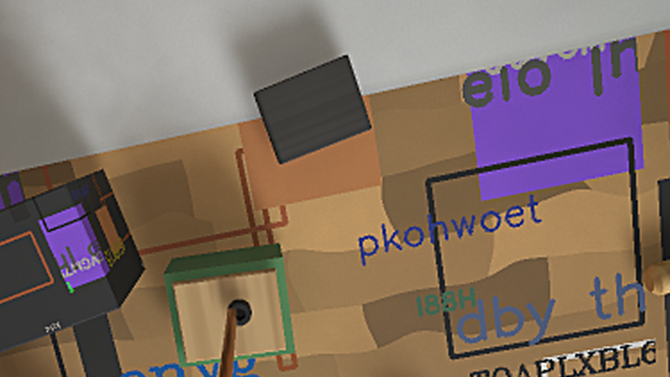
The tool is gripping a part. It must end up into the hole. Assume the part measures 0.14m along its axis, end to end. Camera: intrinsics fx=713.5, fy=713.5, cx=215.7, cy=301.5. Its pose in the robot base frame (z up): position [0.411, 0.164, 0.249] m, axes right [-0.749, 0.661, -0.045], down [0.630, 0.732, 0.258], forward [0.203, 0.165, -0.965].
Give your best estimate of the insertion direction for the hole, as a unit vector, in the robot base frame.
[0.00, 0.00, -1.00]
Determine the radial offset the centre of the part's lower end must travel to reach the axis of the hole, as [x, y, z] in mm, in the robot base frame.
[-0.7, 2.4, 0.0]
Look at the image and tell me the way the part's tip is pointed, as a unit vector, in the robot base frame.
[-0.01, 0.00, -1.00]
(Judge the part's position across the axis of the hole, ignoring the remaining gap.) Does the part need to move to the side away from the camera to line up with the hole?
Yes
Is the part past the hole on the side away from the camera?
No
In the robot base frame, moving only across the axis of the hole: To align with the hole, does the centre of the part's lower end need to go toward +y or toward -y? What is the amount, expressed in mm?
+y, 2.4 mm
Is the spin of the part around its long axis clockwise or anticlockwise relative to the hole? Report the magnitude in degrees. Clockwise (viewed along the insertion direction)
Unclear from this view: probably between 7° clockwise and 35° anticlockwise. I'd look again from closer, or from another side.
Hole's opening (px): (239, 314)
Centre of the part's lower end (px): (232, 311)
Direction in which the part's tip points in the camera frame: [0.05, -0.26, 0.96]
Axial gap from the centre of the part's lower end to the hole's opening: 1.6 mm
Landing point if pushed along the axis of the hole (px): (232, 310)
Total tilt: 0°
